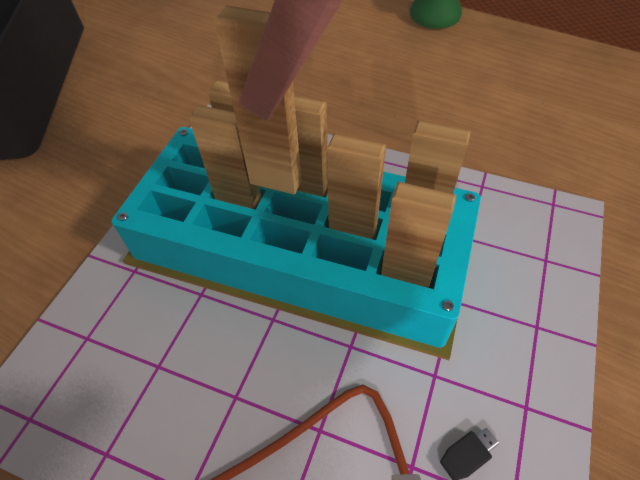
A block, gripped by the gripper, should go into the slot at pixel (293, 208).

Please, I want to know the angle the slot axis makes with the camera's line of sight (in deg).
39°
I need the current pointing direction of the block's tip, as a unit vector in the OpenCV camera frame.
[0.02, 0.58, 0.81]
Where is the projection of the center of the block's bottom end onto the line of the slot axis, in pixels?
(290, 181)
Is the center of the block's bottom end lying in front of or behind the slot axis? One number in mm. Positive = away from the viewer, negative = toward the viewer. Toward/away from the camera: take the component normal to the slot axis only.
-0.3
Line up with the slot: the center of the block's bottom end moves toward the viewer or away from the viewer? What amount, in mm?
away, 0.3 mm
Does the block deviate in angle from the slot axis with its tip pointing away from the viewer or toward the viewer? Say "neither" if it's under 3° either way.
neither
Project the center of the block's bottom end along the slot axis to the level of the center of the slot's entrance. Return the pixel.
(280, 210)
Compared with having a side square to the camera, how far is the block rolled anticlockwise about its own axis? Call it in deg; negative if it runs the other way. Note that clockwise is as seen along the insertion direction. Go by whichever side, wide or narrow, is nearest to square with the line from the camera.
-28
